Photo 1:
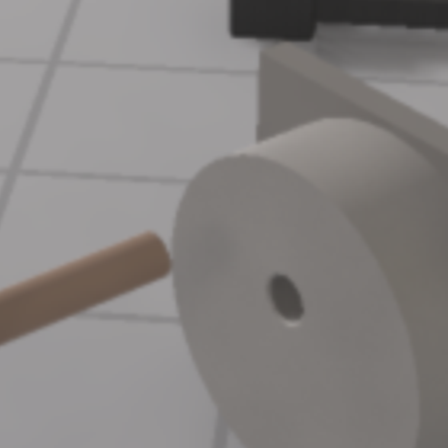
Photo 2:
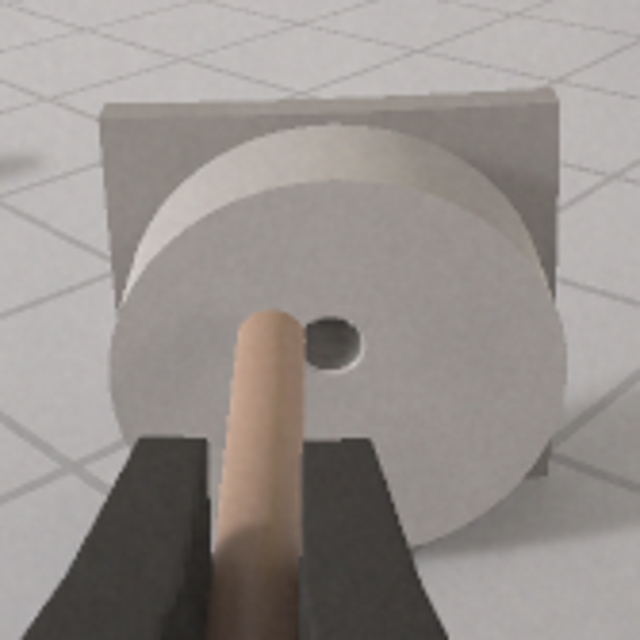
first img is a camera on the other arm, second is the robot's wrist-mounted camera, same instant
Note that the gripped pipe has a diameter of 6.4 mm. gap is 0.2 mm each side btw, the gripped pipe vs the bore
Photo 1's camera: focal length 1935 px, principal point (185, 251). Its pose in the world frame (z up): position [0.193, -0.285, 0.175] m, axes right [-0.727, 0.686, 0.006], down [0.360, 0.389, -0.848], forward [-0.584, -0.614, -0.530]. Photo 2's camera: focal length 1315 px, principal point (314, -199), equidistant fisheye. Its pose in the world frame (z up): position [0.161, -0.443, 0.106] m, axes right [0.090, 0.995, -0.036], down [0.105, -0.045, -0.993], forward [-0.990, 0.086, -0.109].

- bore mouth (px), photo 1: (284, 299)
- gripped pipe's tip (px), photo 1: (155, 254)
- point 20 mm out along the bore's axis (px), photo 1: (166, 351)
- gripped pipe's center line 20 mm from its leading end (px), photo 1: (26, 307)
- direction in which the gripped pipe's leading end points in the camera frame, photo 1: [0.79, -0.32, 0.53]
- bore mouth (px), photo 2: (330, 346)
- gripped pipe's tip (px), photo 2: (271, 338)
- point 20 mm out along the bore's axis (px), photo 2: (332, 446)
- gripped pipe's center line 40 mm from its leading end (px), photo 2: (254, 617)
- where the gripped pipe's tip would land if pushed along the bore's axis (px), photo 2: (276, 258)
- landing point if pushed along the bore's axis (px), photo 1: (261, 211)
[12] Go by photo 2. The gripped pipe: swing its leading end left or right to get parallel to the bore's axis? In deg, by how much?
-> 0°
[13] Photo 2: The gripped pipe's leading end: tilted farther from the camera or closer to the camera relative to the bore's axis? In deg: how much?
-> 0°
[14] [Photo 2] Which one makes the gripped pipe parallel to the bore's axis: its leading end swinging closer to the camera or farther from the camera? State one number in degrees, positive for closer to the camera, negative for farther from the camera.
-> 0
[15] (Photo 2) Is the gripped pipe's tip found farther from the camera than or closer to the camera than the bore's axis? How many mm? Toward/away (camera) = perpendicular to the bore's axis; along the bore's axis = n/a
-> closer, 10.9 mm
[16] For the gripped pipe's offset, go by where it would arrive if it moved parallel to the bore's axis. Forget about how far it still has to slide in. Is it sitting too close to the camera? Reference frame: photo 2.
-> Yes
